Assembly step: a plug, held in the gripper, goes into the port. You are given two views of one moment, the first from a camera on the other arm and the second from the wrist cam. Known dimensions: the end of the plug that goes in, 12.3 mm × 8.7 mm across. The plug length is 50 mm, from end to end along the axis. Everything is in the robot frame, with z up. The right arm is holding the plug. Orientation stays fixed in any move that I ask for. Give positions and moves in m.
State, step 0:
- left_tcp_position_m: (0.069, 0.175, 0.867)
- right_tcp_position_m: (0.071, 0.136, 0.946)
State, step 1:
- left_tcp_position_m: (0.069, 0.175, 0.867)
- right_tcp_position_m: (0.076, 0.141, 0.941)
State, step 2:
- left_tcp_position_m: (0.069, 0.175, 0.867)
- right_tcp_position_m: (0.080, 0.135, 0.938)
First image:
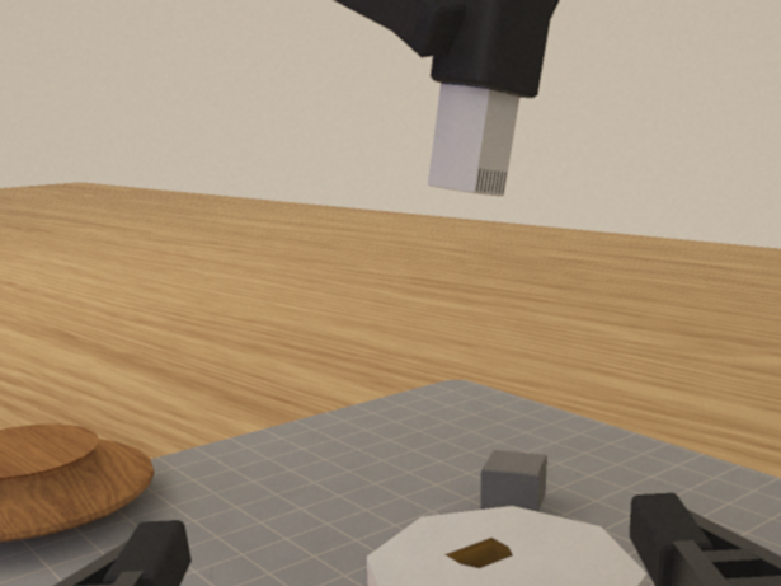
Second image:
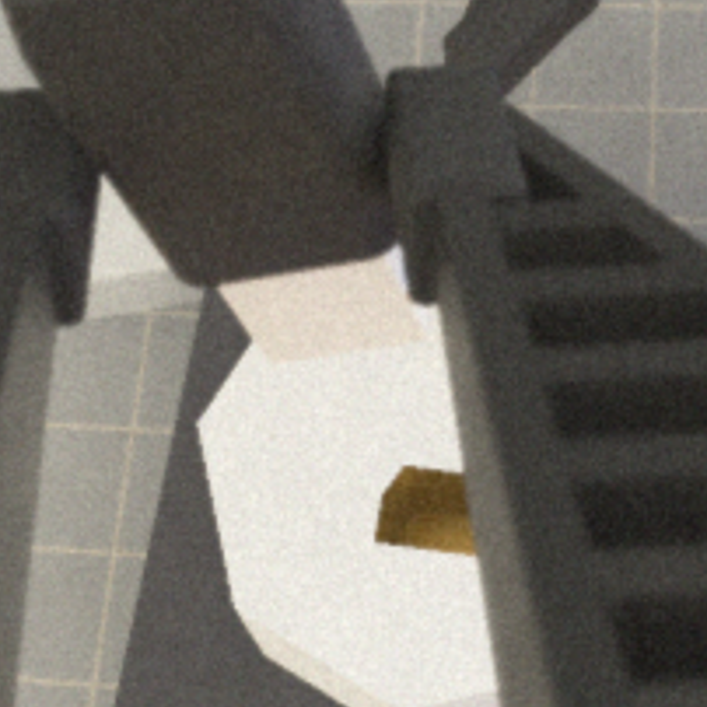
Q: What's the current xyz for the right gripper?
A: (0.080, 0.135, 0.938)
